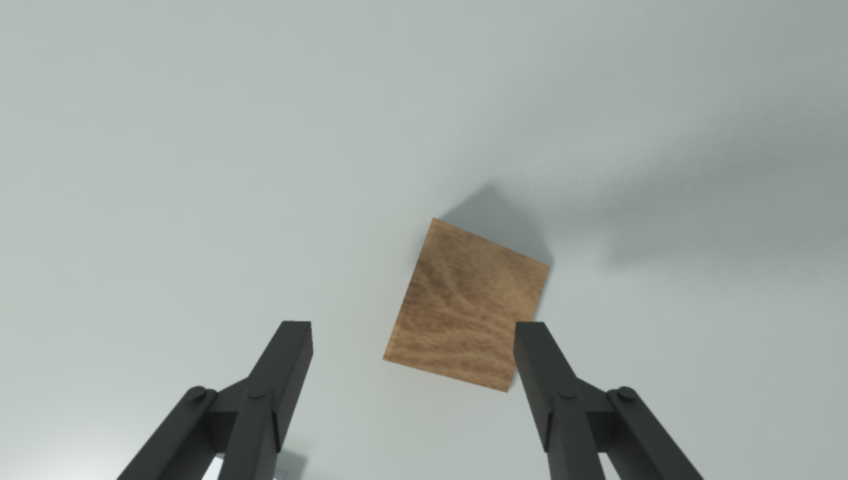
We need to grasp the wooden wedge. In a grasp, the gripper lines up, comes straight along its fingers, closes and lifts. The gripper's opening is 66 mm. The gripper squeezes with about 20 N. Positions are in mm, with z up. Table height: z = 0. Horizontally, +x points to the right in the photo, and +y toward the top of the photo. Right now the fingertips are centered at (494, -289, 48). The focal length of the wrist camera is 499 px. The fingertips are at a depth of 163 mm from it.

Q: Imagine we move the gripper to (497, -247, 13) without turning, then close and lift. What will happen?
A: It slips out as the fingers close.

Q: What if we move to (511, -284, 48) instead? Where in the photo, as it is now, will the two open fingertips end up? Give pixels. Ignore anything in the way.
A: (363, 321) and (563, 322)

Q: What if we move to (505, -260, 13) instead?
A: (358, 253) and (523, 254)

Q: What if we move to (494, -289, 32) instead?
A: (321, 332) and (505, 333)

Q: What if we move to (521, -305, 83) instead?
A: (390, 417) and (647, 417)
